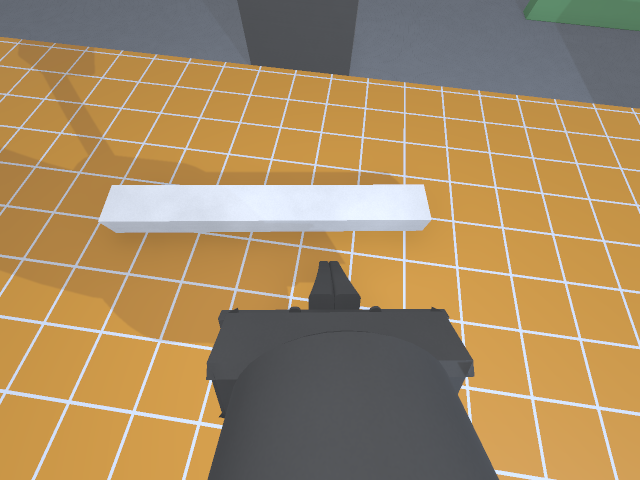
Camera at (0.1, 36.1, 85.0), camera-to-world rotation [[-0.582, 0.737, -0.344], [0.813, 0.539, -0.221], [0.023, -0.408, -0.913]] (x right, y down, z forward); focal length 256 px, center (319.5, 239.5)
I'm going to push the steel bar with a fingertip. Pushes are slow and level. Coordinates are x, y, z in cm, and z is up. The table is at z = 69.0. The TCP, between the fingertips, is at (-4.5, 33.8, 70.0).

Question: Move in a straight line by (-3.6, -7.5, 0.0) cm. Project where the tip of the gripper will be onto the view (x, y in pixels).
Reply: (271, 169)

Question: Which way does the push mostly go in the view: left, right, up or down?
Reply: up

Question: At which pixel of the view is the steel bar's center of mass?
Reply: (271, 208)

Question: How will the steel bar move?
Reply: It slides, and turns counterclockwise by about 20° (seen from above).
